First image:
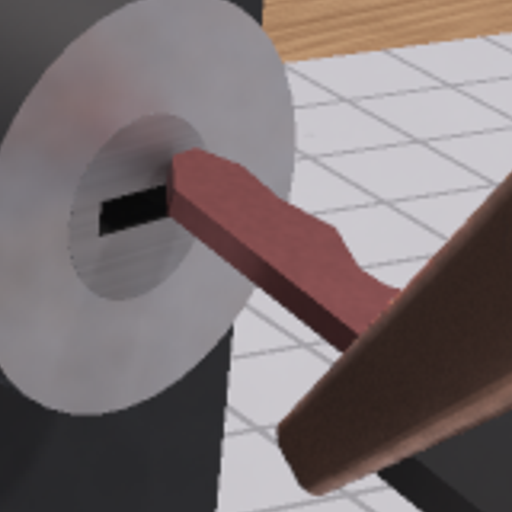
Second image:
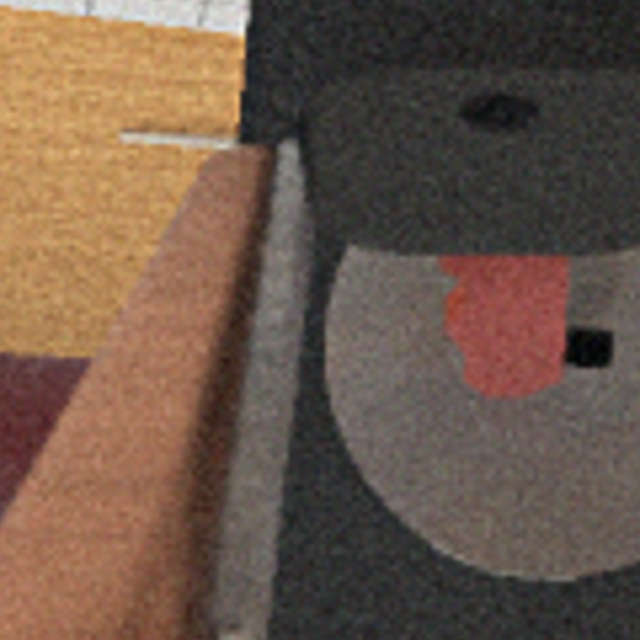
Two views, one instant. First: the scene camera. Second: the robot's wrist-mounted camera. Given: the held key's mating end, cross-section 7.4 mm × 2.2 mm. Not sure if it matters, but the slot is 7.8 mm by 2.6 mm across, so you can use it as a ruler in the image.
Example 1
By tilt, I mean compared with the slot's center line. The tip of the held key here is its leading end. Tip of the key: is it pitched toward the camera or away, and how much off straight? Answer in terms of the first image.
Toward, 9.4°
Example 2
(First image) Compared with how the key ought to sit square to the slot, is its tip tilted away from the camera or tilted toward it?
Toward it
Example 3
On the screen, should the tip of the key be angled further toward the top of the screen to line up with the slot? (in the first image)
No
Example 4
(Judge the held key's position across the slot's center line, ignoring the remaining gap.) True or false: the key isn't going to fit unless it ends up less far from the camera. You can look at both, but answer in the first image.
True
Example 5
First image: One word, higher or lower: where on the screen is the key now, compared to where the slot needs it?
higher
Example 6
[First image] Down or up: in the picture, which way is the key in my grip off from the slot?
up
